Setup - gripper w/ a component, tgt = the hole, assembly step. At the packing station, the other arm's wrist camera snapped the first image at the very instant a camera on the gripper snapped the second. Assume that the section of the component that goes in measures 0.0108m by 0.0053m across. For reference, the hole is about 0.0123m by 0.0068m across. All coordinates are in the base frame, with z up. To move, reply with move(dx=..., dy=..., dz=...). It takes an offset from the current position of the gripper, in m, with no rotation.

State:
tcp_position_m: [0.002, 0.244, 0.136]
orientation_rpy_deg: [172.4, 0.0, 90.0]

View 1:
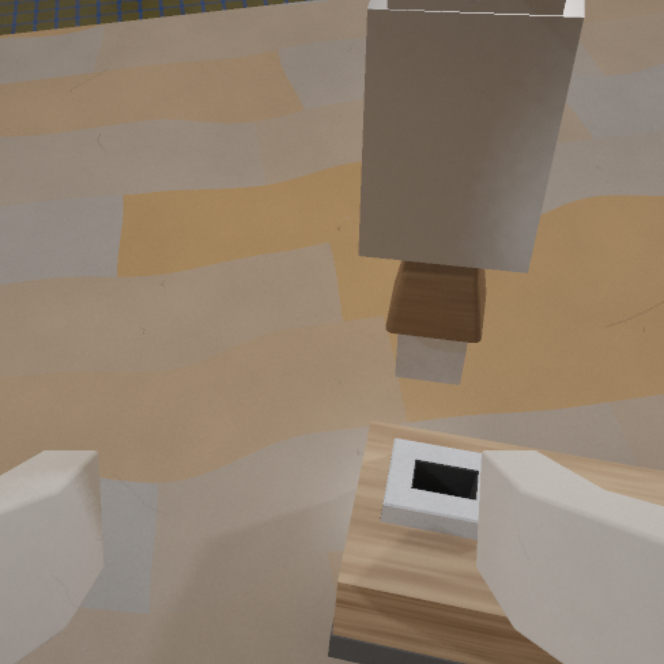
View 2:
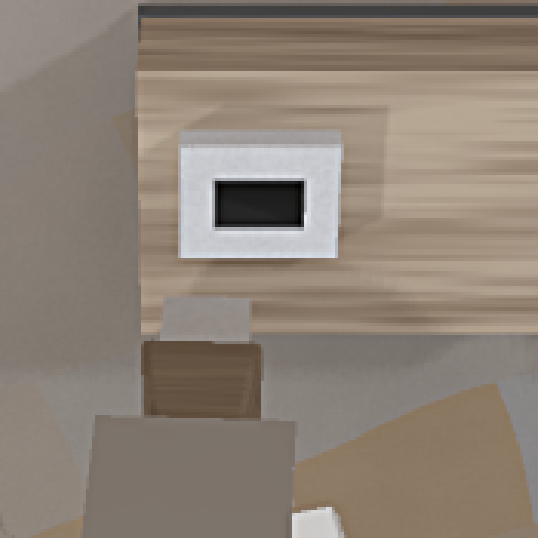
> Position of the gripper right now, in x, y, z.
[0.002, 0.244, 0.136]
